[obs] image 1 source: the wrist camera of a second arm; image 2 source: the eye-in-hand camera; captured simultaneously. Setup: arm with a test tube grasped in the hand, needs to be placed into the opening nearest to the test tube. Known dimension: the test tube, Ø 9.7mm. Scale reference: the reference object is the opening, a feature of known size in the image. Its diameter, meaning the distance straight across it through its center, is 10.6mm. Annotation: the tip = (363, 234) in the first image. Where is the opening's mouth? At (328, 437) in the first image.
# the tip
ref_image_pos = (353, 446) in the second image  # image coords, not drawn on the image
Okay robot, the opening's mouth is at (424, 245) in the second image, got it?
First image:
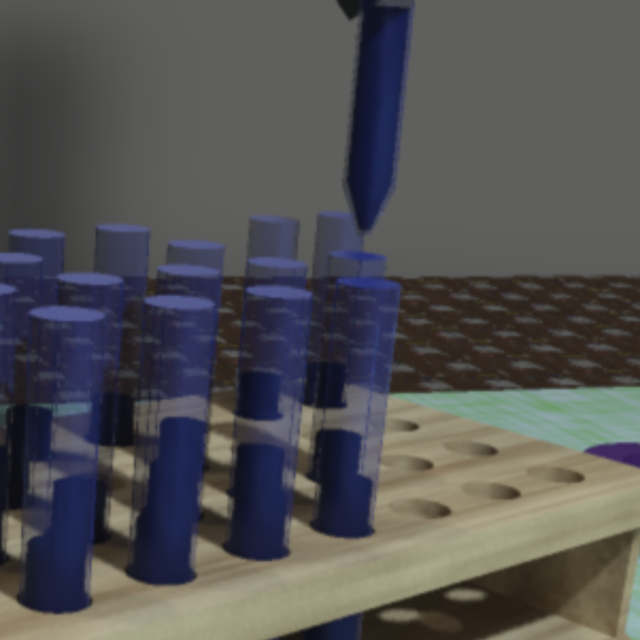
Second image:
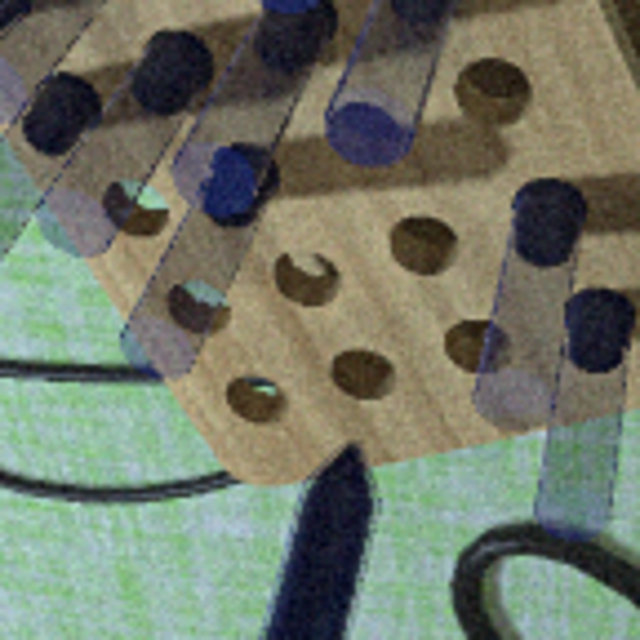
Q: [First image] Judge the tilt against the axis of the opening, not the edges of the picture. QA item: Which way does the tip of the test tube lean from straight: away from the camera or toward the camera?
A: The tip leans 2.8° toward the camera.
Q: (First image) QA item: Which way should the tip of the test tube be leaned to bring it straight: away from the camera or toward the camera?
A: The tip should be leaned 2.8° away from the camera.
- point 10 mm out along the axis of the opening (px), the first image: (333, 387)
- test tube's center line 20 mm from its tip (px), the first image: (375, 123)
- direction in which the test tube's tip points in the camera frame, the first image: [-0.06, 0.96, 0.27]
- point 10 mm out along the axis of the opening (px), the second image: (411, 288)
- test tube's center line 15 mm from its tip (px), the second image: (331, 536)
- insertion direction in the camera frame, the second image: [0.29, -0.52, 0.80]
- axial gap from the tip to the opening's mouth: 39 mm
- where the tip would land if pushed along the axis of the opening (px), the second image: (413, 257)
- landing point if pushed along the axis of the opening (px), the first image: (342, 439)
